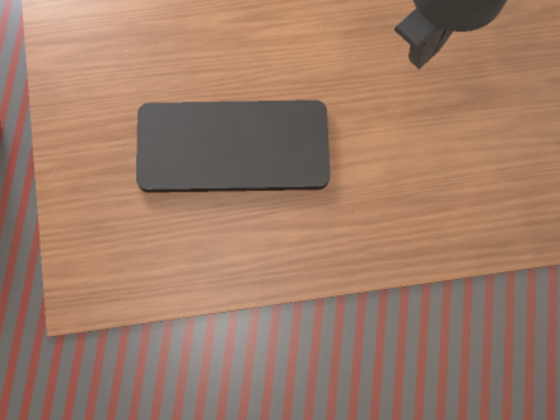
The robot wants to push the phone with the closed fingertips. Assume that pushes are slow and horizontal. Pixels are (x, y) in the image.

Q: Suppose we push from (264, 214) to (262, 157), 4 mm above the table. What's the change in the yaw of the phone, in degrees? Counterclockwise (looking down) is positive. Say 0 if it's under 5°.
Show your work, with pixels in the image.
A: In the image, it goes mostly up.
The center of mass is at (232, 145).
The push's line passes right of the center of mass.
Pushing up, right of the center of mass, turns it counterclockwise.
Answer: 21
